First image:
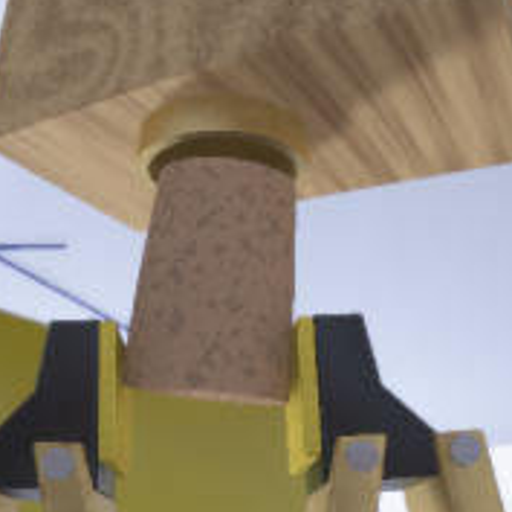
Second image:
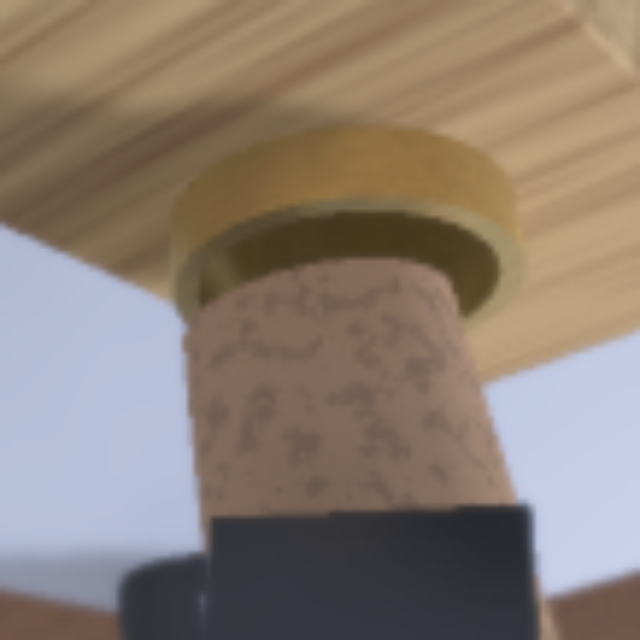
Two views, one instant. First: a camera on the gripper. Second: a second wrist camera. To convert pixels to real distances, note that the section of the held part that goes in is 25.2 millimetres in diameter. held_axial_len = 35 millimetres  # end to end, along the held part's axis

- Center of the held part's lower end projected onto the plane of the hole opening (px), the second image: (315, 287)
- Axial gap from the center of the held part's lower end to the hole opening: 3.1 mm
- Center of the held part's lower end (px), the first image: (228, 183)
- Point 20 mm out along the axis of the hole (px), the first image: (219, 286)
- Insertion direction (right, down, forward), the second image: [-0.11, -0.94, 0.31]
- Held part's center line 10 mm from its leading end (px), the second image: (341, 432)
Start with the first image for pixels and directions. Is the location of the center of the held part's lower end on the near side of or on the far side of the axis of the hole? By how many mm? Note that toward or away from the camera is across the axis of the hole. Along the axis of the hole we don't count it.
2.8 mm to the near side
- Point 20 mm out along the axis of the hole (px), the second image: (370, 512)
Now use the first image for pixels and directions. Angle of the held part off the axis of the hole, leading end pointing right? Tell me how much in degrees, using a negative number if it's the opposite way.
4.5
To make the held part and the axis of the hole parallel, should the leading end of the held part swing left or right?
Left
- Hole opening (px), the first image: (222, 173)
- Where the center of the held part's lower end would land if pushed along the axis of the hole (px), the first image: (228, 166)
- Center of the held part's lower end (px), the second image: (318, 320)
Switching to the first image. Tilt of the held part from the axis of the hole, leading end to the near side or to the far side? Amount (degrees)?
5.9° to the near side
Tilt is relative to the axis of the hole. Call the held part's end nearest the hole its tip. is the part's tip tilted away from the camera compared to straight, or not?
no
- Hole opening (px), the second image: (349, 288)
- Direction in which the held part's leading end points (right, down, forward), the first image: [0.10, -0.97, 0.20]
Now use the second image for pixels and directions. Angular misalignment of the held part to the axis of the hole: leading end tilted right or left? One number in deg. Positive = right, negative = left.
-6.2
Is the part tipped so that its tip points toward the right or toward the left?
Its tip points toward the left.
